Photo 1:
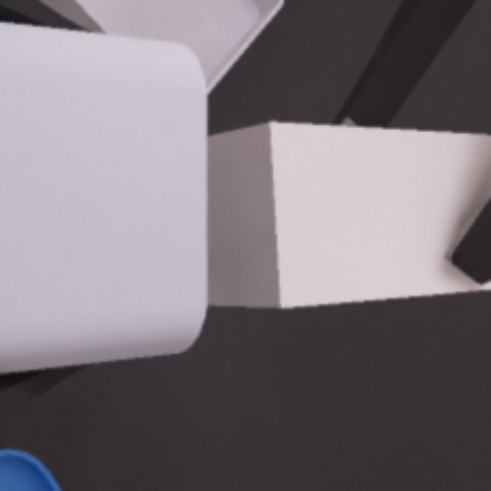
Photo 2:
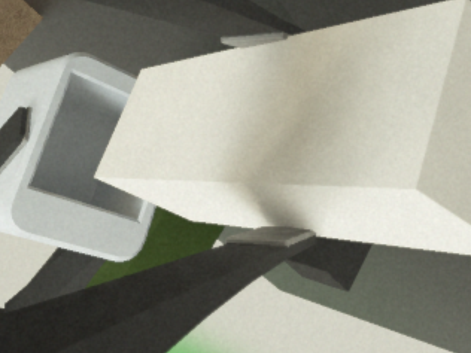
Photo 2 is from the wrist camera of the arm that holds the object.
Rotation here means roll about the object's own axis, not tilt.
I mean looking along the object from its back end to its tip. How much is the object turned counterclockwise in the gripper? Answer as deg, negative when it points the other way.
-26
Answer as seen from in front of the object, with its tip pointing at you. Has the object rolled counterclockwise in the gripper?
yes
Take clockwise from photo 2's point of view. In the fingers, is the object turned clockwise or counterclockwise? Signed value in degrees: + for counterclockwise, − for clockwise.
-26
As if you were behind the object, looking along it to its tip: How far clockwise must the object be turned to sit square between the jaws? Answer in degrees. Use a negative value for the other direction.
-26
